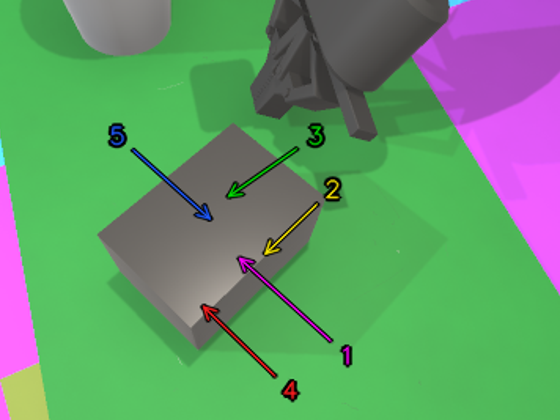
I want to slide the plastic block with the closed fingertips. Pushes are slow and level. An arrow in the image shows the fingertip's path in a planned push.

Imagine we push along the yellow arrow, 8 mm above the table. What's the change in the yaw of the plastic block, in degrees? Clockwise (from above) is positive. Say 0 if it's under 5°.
23
